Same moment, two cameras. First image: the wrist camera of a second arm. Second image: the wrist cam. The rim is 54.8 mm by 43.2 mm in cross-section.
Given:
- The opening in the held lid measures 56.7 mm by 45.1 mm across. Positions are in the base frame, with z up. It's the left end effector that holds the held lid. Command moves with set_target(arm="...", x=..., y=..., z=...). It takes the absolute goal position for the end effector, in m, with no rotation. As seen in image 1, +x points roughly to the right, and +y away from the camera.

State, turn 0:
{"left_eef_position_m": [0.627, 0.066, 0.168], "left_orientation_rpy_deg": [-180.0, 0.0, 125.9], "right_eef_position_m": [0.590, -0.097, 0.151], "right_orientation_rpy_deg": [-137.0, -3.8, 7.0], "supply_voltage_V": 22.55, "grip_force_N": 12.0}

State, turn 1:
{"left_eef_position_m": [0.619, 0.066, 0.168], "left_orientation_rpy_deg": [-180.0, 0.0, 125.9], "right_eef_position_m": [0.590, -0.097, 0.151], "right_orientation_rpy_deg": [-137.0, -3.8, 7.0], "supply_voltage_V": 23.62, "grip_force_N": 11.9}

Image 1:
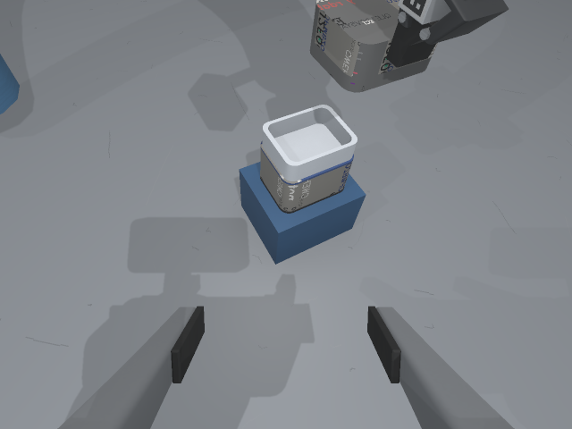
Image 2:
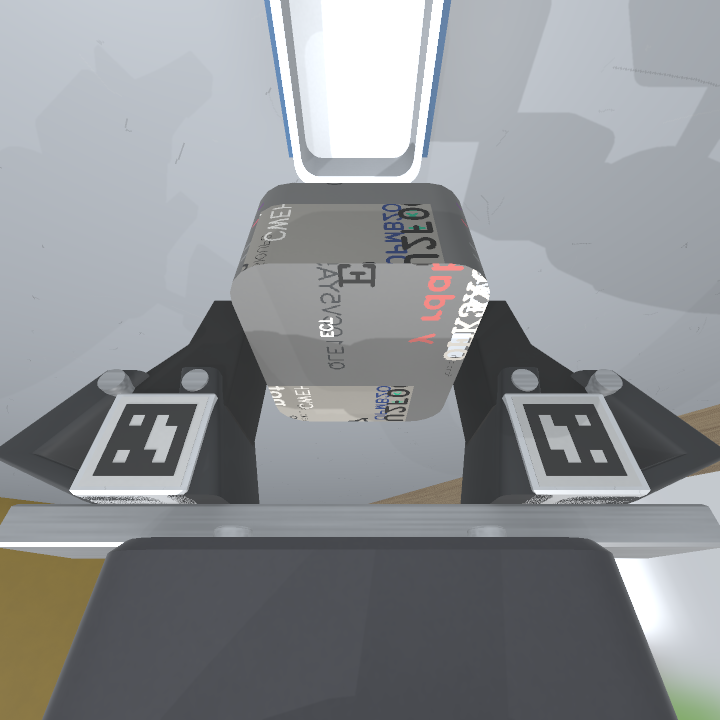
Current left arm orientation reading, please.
[-180.0, 0.0, 125.9]
